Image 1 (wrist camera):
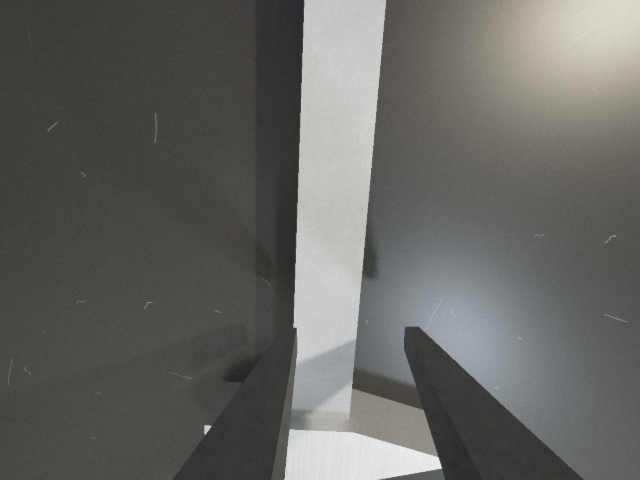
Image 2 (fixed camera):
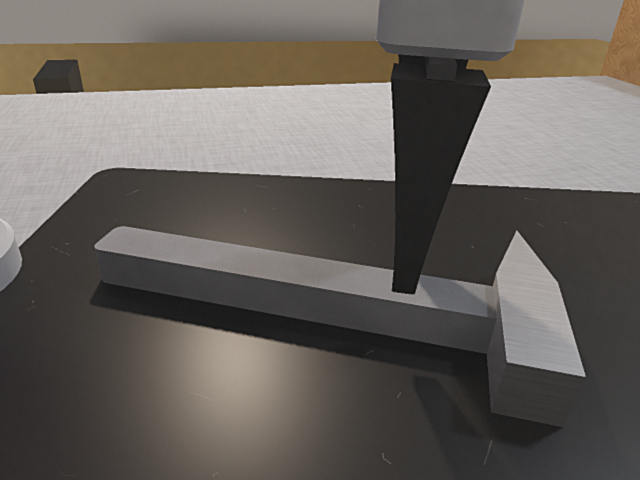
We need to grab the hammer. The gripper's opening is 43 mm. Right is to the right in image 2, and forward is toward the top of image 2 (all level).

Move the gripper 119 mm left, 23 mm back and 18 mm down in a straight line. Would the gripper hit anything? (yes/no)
yes
